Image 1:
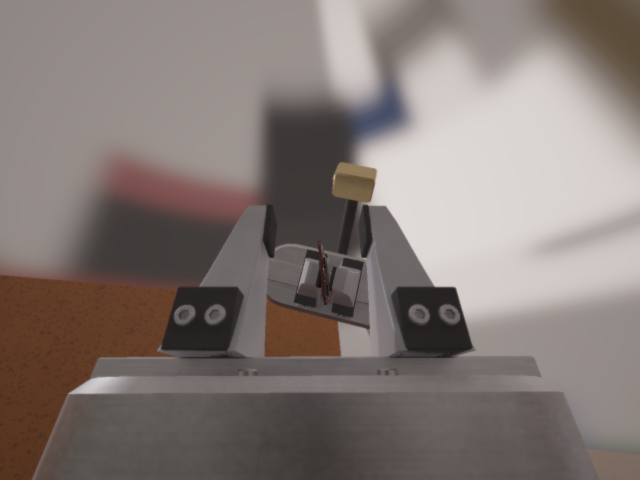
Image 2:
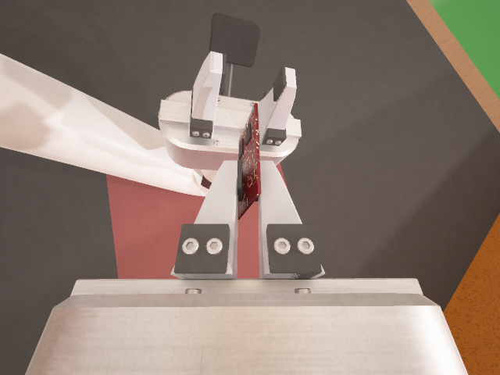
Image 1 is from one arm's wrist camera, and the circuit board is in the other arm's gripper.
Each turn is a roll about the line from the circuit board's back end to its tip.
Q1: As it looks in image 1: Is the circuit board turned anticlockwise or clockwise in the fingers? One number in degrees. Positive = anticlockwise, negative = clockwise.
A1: 19.4

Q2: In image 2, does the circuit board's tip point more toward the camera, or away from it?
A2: away
